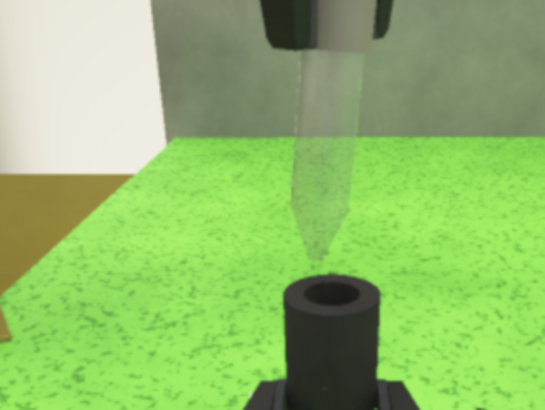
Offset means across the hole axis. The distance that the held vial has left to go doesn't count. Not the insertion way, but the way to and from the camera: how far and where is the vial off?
4.0 mm too close to the camera

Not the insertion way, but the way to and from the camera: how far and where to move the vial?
4.0 mm farther from the camera

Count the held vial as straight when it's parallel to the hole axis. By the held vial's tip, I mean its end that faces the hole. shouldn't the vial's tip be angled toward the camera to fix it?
no

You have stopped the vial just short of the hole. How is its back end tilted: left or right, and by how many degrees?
Right, 5°

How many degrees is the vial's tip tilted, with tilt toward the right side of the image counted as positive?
-5°

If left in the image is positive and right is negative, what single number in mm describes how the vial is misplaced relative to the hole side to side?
+3.5 mm
